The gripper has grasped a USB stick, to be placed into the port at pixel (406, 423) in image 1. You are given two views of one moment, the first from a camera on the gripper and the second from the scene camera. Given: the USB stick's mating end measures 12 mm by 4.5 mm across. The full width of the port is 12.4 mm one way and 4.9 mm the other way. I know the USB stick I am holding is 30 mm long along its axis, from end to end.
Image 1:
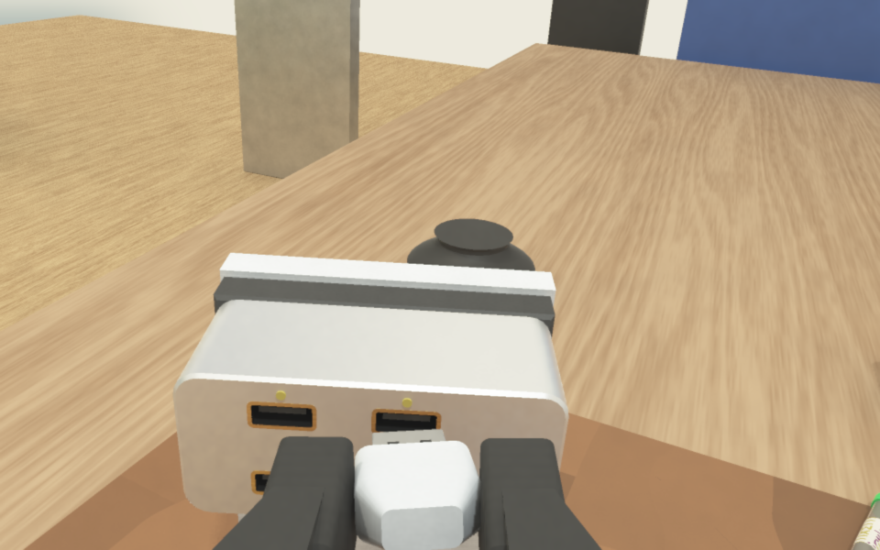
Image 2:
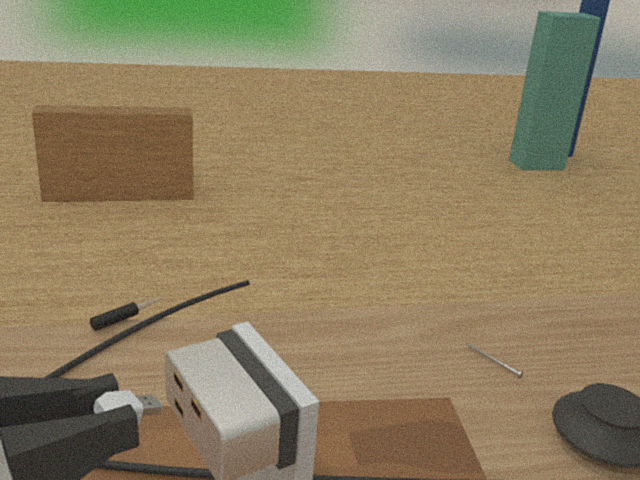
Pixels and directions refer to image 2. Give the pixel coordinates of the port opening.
(196, 409)
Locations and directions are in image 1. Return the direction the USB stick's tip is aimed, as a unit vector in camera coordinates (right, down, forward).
[-0.11, -0.16, 0.98]
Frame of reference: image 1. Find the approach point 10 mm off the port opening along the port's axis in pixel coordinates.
(403, 455)
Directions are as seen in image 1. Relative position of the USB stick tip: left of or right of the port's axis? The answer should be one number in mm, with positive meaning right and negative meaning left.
0.6
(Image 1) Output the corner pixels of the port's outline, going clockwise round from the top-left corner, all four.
(375, 411), (437, 415), (435, 434), (375, 431)
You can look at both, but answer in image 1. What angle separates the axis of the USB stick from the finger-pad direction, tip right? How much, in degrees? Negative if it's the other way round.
-7
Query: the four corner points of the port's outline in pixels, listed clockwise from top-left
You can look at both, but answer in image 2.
(191, 398), (200, 412), (200, 419), (191, 405)
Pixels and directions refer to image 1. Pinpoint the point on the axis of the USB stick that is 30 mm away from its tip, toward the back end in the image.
(422, 528)
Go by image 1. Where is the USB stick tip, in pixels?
(407, 443)
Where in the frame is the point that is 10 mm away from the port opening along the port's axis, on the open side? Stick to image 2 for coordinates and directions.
(177, 414)
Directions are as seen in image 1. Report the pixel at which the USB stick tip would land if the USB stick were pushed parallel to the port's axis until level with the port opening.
(413, 374)
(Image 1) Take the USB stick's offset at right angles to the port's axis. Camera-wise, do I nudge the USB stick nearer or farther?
farther
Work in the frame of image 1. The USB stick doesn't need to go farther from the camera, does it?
Yes, it does.
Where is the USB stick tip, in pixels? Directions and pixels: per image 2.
(156, 403)
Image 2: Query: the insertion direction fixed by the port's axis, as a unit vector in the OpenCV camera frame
[0.85, -0.17, 0.51]
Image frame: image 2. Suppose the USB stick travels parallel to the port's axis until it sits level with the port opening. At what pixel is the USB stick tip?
(196, 391)
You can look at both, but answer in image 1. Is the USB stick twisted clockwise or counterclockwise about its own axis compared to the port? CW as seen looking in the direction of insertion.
Counterclockwise
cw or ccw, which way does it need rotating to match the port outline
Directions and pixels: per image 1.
cw
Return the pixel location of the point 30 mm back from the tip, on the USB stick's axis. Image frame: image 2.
(99, 410)
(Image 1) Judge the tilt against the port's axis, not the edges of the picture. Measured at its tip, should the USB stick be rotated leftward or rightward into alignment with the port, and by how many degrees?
Rightward, 5°
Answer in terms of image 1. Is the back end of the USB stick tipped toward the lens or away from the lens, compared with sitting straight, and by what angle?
Toward the lens, 17°
